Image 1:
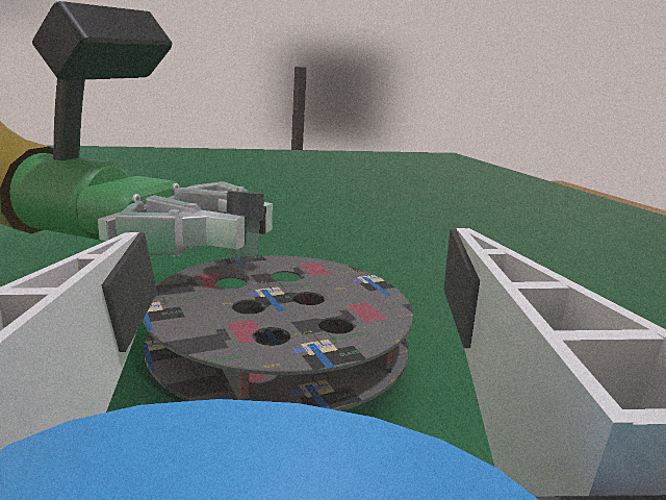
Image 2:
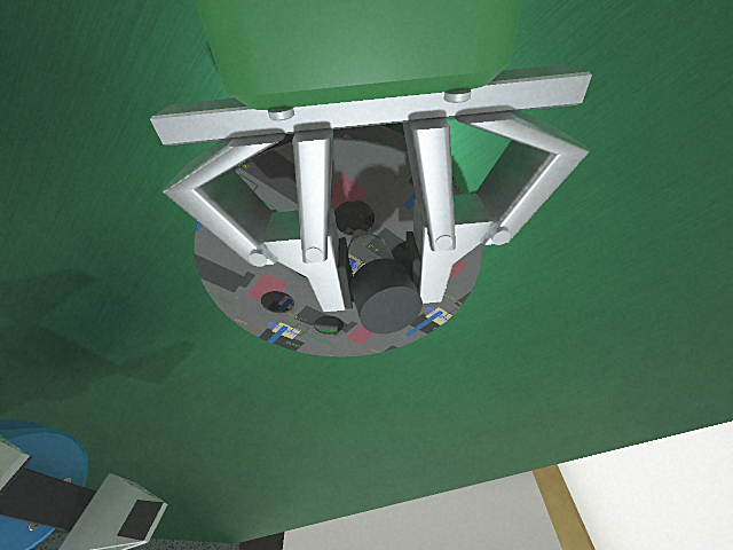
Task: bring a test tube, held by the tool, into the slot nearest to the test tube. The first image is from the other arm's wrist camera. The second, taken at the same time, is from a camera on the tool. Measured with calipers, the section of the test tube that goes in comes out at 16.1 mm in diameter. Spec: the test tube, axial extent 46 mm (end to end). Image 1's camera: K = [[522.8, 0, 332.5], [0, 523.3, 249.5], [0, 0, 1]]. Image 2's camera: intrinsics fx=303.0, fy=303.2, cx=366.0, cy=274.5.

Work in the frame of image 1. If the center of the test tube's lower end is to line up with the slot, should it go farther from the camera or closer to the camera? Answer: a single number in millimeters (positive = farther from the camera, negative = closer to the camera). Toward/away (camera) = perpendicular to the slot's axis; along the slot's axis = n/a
+2

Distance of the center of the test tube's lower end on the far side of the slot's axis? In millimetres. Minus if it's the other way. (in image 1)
-2

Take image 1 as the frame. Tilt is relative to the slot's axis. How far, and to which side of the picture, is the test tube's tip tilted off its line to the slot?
3° to the left

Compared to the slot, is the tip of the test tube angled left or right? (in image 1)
Left.

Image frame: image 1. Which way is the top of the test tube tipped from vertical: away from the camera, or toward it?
away

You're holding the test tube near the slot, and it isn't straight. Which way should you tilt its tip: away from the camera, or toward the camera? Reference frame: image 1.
away

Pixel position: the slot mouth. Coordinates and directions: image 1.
(231, 281)

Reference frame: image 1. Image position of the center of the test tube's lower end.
(240, 278)

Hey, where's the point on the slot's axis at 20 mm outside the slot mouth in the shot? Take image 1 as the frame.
(231, 245)

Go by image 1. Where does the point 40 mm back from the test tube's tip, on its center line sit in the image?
(245, 203)

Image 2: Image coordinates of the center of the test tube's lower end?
(358, 233)

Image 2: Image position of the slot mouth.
(354, 220)

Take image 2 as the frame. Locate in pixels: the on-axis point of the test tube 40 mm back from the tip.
(386, 298)

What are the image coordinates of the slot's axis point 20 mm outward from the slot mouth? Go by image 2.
(354, 250)

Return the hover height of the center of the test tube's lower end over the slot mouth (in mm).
2 mm

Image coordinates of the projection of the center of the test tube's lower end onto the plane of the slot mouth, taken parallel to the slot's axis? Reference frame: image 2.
(358, 230)

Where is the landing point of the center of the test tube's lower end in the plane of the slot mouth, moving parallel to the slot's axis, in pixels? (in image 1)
(240, 282)
